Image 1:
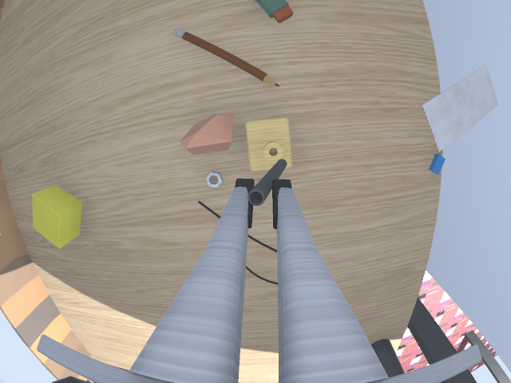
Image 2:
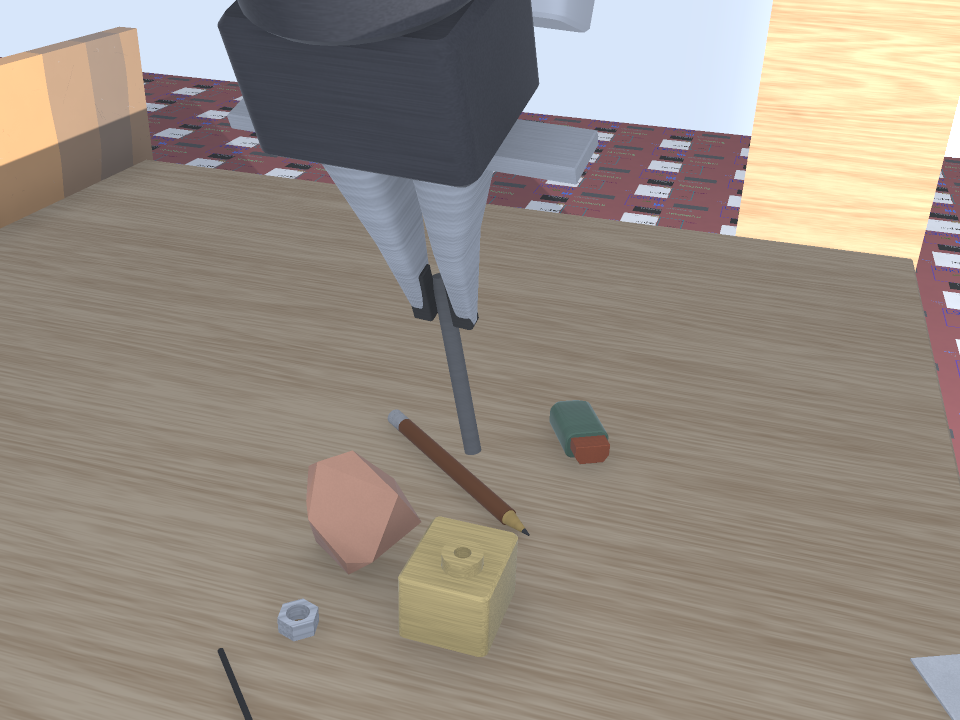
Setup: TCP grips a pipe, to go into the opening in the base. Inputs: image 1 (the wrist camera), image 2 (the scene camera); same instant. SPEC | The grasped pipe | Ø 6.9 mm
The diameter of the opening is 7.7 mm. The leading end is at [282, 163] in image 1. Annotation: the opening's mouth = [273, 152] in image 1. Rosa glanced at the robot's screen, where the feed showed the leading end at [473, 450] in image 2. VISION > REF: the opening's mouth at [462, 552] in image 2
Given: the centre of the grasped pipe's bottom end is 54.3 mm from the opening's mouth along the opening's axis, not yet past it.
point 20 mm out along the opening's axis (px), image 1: [274, 155]
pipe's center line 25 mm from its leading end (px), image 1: [276, 171]
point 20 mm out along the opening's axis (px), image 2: [463, 515]
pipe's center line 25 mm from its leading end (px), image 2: [462, 395]
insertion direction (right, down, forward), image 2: [-0.03, 0.88, 0.47]
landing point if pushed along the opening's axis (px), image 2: [469, 556]
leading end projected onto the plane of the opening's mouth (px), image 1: [277, 153]
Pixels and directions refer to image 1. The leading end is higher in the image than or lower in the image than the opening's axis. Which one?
lower
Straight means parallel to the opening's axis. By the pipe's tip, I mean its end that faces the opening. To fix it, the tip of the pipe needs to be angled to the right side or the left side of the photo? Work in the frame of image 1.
It needs to be angled to the left side.
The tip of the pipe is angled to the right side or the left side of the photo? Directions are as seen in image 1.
It is angled to the right side.
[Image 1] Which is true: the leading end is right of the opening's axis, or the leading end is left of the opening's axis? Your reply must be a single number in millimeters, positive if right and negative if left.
+3.9
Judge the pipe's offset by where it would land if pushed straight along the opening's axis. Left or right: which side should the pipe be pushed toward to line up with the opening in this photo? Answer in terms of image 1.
left
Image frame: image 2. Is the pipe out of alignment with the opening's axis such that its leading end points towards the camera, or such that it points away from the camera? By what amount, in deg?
5° towards
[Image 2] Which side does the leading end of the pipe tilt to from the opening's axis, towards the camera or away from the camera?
towards
